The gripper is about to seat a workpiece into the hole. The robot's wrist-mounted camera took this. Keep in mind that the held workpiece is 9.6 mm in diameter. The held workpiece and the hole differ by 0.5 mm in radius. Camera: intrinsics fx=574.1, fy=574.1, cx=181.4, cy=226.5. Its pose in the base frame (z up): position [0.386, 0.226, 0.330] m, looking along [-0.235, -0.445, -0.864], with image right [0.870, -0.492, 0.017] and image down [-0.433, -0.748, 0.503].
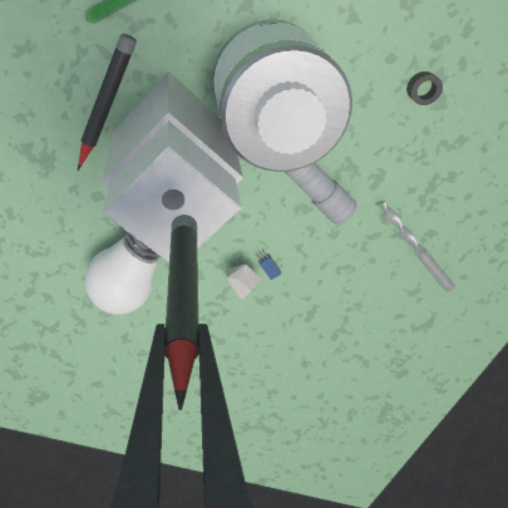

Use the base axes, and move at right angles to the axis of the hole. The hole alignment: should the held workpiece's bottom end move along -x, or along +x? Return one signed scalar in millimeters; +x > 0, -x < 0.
-9
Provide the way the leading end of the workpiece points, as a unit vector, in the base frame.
[0.03, -0.01, -1.00]
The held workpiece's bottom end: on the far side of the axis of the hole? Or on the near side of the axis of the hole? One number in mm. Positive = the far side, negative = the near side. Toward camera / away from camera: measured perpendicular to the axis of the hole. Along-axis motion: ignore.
-11
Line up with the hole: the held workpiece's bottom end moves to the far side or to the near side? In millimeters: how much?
11 mm to the far side
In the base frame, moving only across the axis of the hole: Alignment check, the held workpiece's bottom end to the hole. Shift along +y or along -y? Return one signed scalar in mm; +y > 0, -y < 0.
-8
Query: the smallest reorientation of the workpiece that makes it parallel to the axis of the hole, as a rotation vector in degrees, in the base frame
[0, 2, 0]
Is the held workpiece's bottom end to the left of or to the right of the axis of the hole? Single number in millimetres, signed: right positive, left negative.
4
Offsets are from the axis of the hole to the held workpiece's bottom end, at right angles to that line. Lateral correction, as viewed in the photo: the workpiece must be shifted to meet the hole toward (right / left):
Left
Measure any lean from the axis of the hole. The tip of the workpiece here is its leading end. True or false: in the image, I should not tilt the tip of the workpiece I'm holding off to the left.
False
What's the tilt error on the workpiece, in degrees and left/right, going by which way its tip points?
2° right
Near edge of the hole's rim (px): (173, 189)
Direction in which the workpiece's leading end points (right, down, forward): [0.01, -0.51, 0.86]
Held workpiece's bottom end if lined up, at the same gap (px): (173, 249)
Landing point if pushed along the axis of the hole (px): (182, 177)
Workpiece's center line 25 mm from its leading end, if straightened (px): (185, 261)
